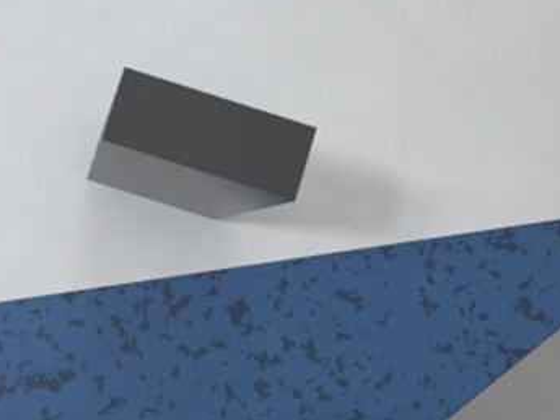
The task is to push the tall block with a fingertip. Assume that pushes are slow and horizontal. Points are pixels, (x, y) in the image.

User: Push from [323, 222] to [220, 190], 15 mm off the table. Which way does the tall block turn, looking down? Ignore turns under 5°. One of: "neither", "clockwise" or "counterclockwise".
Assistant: neither
